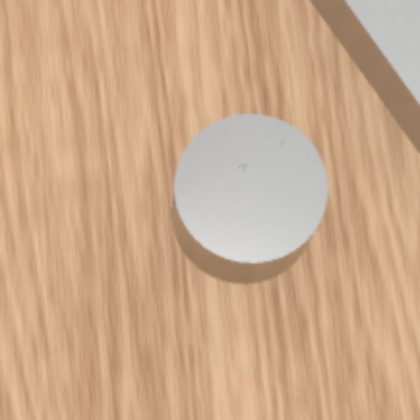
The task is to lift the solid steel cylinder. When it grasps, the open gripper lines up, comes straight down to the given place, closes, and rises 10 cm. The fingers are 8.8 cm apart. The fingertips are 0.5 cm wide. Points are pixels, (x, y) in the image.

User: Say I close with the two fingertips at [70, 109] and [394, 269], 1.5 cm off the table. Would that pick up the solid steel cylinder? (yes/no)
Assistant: yes
